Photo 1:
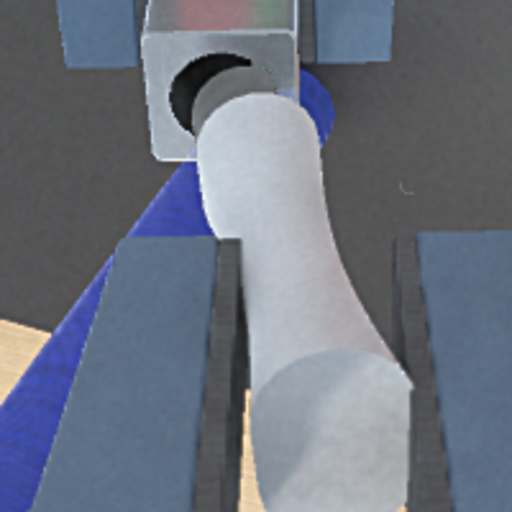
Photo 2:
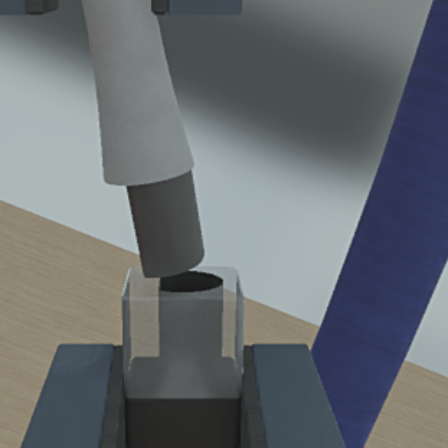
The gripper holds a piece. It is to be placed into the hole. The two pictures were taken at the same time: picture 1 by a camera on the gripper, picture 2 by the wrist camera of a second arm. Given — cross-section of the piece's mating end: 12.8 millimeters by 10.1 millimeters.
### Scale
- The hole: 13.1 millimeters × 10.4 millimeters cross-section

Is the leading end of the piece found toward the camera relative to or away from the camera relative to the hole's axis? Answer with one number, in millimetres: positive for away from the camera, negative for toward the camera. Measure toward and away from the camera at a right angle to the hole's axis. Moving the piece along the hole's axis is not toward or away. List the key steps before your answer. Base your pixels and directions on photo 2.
Photo 2: tip at (165, 262), hole at (182, 280)
Photo 1: tip at (244, 112), hole at (222, 99)
Let g be the gap along the axis, d the offset away from photo 2's camera, and s the offset to the right in photo 2
s ≈ -2.7 mm
In photo 2 it looks 2.9 mm out along the axis: 0.96 g + 0.27 d = 2.9
In photo 1 it looks 1.4 mm out along the axis: 0.53 g + 0.84 d + 0.12 s = 1.4
Solving: g = 3.0 mm, d = 0.2 mm
Answer: 0.2

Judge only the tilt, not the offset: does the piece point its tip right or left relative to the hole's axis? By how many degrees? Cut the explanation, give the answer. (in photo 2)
Right, 9°

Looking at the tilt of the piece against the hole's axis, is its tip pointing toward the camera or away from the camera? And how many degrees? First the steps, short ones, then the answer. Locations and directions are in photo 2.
If it were straight, the piece would be seen about 76° from end-on
It's seen about 70° from end-on
Its back end leans 76 - 70 = 6° toward the camera, so its tip points away from the camera
Answer: Away, 6°

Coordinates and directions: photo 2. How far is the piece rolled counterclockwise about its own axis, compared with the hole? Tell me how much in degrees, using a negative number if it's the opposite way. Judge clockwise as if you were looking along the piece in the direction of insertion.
3
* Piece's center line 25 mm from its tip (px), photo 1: (272, 216)
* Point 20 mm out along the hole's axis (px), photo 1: (214, 194)
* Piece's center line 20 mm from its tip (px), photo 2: (143, 137)
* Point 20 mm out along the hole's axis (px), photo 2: (182, 153)
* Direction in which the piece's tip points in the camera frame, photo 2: [0.16, 0.88, 0.44]
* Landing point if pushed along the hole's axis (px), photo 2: (166, 280)
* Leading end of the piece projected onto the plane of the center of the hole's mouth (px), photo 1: (244, 99)
